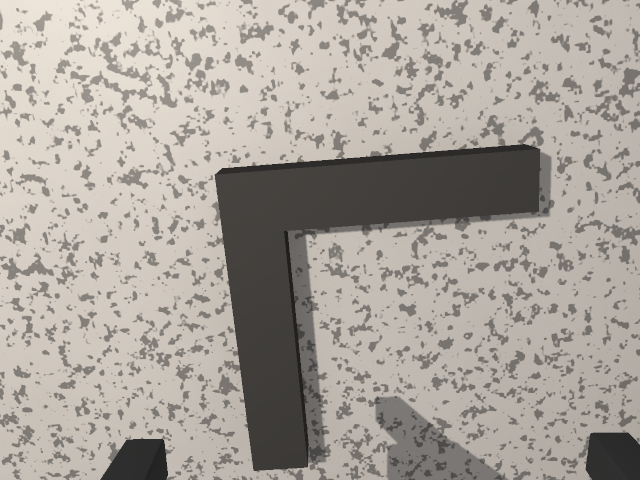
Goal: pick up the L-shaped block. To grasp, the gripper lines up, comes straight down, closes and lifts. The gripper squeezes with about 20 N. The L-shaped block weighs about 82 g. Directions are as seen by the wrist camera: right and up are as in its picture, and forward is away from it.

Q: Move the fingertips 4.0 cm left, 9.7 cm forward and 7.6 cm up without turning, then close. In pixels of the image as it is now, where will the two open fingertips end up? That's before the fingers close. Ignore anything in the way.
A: (131, 169) and (366, 164)

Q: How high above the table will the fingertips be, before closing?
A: 0.9 cm

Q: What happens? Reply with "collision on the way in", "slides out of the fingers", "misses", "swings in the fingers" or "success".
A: collision on the way in
